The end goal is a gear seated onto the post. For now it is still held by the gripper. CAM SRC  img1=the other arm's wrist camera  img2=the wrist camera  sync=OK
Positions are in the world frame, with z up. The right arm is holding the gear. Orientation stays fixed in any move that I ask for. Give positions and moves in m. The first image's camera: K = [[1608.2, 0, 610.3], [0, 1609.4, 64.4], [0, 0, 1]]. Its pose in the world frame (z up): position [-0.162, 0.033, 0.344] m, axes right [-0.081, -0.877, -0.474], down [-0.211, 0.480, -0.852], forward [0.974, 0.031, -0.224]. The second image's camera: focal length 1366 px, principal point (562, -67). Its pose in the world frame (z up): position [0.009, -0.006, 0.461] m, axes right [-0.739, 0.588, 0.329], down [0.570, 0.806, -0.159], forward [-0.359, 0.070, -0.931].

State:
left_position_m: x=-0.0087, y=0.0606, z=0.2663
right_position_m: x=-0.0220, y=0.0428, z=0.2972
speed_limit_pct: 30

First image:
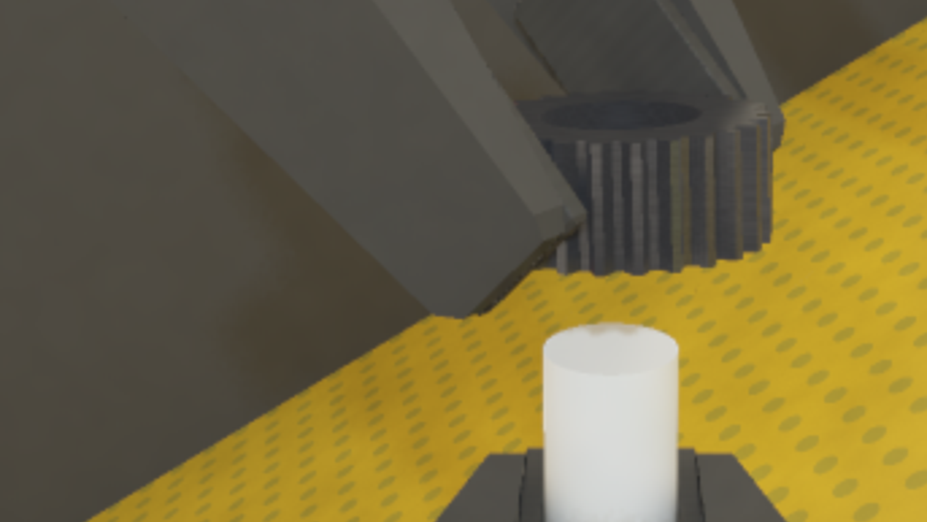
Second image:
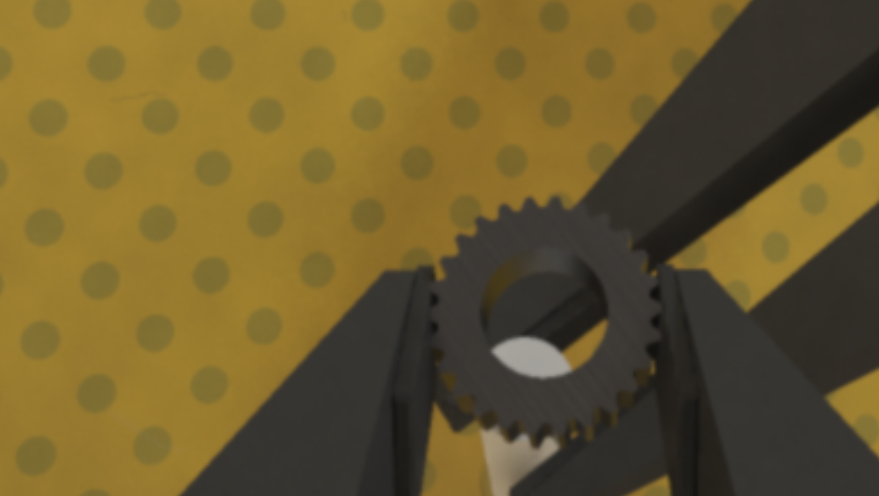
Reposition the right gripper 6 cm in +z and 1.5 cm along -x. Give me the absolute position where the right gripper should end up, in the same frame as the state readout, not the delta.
x=-0.0370, y=0.0428, z=0.3572
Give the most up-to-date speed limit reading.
30%
